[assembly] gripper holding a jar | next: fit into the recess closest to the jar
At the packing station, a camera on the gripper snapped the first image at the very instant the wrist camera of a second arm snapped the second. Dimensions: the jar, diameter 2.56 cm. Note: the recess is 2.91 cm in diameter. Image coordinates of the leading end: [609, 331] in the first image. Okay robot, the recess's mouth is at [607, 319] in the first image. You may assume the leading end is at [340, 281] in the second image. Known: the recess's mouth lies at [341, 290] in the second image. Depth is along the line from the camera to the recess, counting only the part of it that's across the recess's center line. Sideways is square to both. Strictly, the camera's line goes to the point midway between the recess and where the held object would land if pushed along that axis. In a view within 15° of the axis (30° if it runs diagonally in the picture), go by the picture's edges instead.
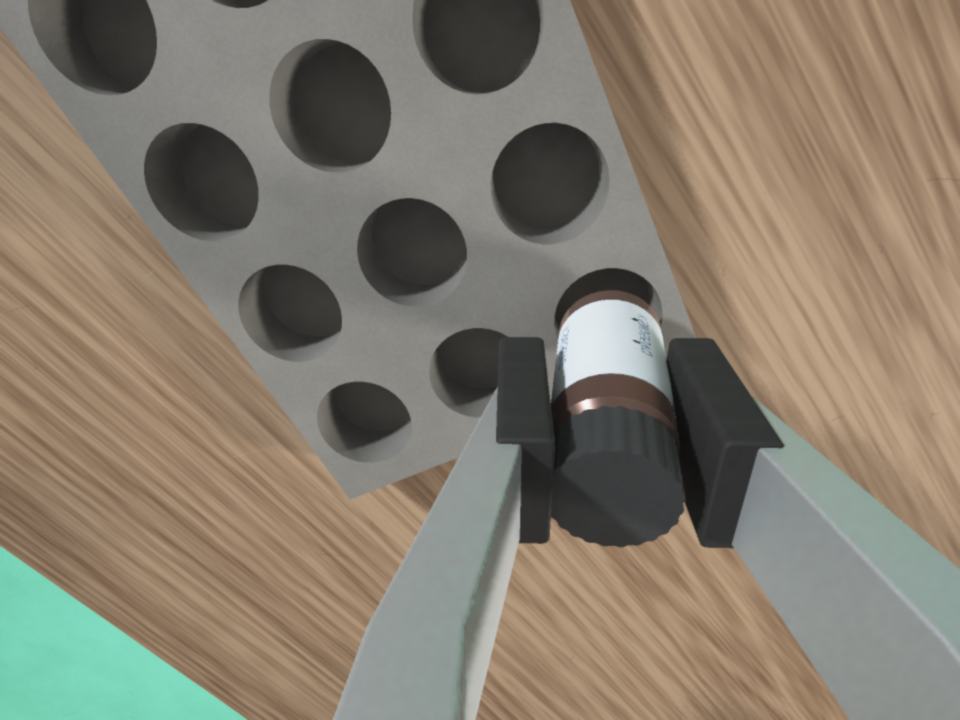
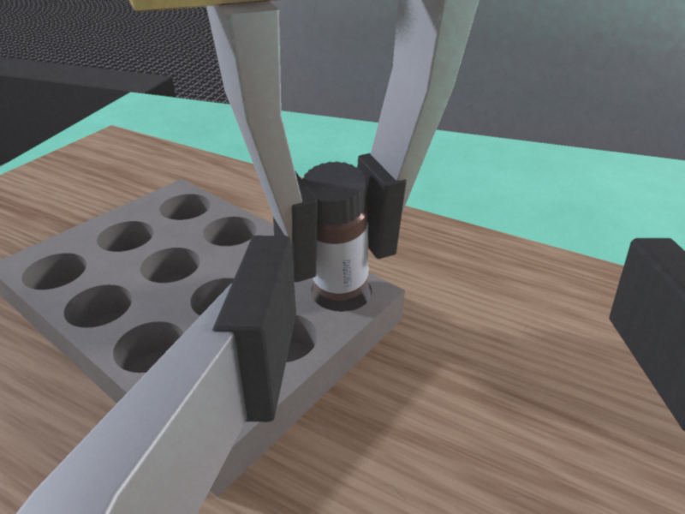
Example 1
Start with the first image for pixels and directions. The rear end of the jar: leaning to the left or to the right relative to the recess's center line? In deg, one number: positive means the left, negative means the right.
+9.9

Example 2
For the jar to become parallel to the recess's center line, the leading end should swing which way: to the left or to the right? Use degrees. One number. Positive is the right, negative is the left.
-9.9

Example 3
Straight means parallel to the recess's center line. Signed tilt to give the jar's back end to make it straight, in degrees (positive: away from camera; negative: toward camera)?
-4.0°

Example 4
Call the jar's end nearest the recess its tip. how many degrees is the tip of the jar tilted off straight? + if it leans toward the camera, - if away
+4.0°

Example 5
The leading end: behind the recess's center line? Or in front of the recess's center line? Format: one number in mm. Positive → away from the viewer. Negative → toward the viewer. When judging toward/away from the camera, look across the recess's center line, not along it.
+0.3

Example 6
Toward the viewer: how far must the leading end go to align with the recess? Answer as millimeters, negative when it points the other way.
+0.3

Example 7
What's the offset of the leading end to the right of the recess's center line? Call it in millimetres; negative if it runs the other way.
-0.8

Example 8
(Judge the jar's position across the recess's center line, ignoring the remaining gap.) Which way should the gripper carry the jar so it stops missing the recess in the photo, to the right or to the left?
It should carry it to the right.
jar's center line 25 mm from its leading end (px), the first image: [610, 387]
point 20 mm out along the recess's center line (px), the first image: [620, 350]
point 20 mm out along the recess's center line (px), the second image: [341, 256]
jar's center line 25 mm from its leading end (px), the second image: [338, 243]
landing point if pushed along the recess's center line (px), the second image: [340, 291]
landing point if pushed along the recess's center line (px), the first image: [605, 321]
